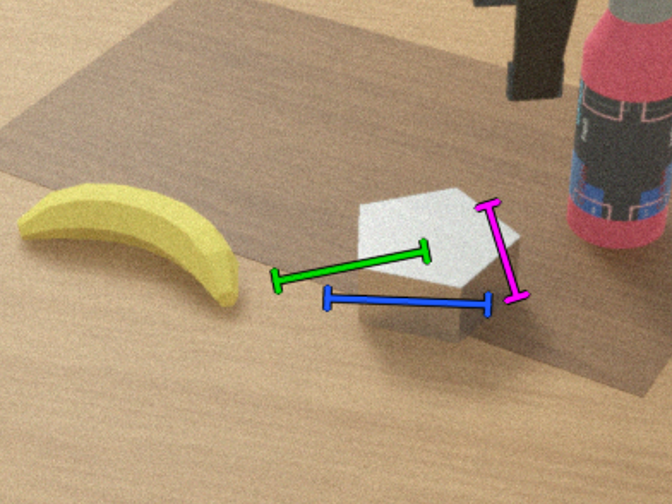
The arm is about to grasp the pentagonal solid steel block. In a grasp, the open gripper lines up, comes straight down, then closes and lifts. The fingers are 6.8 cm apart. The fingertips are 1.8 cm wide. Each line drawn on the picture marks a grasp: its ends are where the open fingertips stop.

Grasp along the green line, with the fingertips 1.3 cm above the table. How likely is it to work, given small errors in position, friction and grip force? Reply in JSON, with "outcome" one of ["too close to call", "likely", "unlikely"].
{"outcome": "unlikely"}
